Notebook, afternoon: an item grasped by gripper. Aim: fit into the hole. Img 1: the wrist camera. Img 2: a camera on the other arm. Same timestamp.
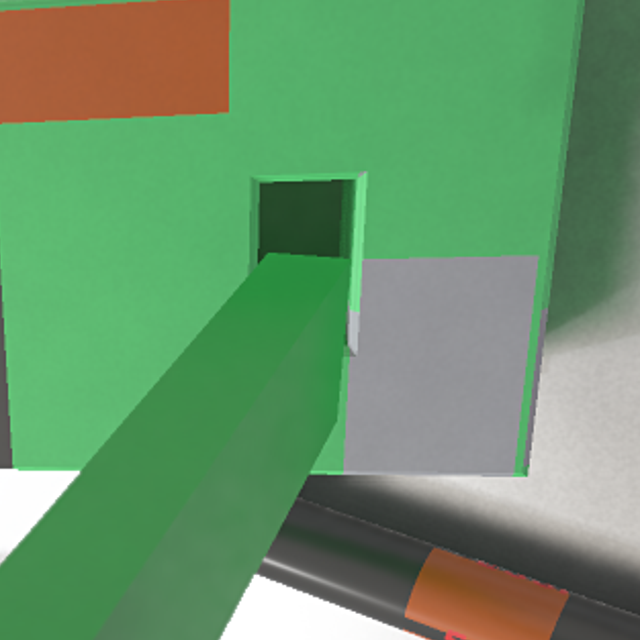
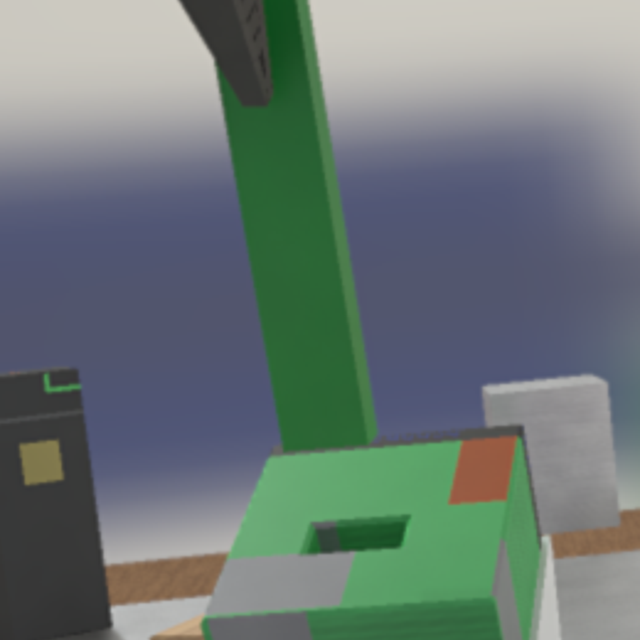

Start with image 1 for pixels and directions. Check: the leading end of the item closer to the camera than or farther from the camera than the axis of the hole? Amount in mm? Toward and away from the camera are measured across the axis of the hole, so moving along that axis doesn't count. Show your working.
Image 1: tip at (303, 338), hole at (304, 268)
Image 2: tip at (331, 443), hole at (356, 534)
Let g be the gap along the axis, d the offset away from image 1's camera, and s the offset to the right in image 1
s ≈ -0.8 mm
In image 1 it looks 6.8 mm out along the axis: 0.28 g + 0.96 d + 0.01 s = 6.8
In image 2 it looks 18.3 mm out along the axis: 0.86 g + 0.08 d - 0.51 s = 18.3
Solving: g = 20.7 mm, d = 1.1 mm
=> 1.1 mm farther
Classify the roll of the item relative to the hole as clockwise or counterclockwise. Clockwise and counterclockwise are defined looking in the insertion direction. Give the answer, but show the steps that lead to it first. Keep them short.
Across its tip, its midline runs from (263, 333) to (344, 342)
Matched to the hole, that would run from (263, 335) to (344, 340)
So it's rolled about 2° clockwise
=> Clockwise
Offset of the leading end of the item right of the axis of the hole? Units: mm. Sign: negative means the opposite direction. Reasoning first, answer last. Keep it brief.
Tip at (303, 338), hole at (304, 268)
Gap along the axis ≈ 20.8 mm
Pushed straight in, it lands at (298, 277)
Its miss has a component of 7.5 px left
Scale that way ≈ 9.26 px/mm
Offset = 7.5 / 9.26 = 0.8 mm
=> -0.8
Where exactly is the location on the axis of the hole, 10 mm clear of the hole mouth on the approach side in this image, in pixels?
(307, 294)
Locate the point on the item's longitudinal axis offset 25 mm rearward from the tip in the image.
(237, 435)
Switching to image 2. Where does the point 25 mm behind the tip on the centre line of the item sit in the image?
(309, 316)
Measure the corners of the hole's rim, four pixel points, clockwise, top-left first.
(314, 524), (407, 517), (400, 545), (304, 552)
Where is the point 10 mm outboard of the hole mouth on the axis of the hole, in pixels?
(346, 492)
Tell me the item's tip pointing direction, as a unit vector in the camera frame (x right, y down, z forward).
[0.12, 0.95, 0.29]
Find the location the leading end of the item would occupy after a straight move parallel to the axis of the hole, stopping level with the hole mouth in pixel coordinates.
(351, 533)
